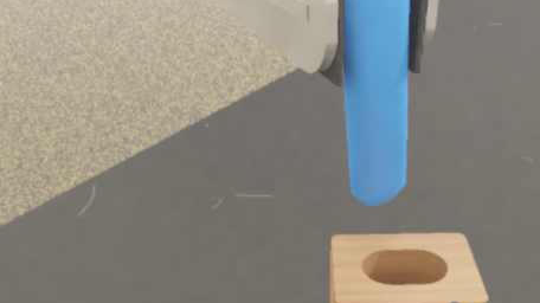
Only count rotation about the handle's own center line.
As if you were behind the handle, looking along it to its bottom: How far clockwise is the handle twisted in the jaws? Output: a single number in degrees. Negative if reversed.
-1
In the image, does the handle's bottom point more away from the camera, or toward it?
Away
